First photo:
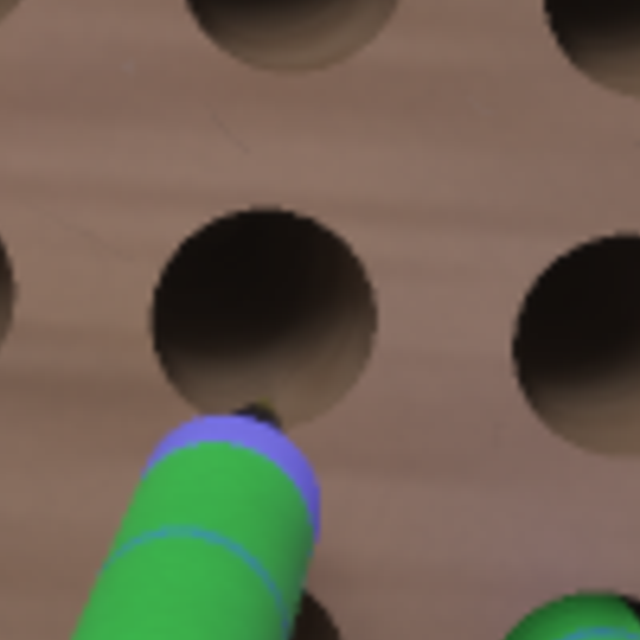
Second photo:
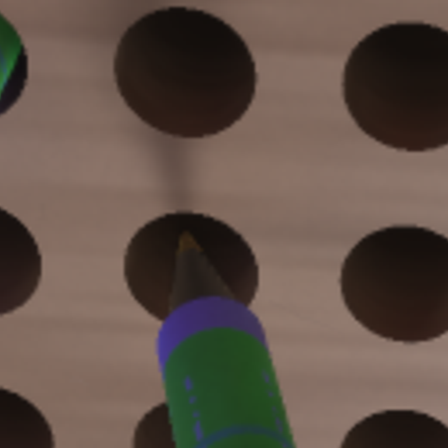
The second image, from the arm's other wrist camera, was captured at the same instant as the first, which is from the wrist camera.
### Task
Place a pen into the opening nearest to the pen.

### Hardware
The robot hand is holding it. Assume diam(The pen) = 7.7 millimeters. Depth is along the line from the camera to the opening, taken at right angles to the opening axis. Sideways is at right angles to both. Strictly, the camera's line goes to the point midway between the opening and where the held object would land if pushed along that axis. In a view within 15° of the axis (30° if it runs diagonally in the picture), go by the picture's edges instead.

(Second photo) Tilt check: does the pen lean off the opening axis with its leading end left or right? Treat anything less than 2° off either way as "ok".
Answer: Left
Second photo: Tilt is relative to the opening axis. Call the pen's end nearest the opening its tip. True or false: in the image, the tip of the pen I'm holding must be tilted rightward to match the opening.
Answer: True
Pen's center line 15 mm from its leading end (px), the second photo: [209, 336]
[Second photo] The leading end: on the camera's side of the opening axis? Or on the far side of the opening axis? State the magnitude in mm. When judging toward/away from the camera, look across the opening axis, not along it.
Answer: 4 mm to the camera's side
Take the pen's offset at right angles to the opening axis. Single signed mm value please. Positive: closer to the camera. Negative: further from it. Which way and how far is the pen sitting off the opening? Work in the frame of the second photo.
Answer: 4
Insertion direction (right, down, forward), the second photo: [0.00, -0.56, 0.83]
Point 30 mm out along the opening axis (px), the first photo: [384, 519]
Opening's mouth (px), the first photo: [263, 320]
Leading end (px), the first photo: [264, 406]
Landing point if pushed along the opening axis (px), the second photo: [187, 229]
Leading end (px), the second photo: [185, 236]
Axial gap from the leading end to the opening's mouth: 1 mm
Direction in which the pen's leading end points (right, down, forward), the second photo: [-0.24, -0.56, 0.79]
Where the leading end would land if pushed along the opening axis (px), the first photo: [260, 399]
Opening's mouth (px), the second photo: [191, 272]
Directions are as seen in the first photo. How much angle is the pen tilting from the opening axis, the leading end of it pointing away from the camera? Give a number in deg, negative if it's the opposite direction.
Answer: 8.1
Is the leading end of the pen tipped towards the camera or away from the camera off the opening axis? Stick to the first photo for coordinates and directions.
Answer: Away
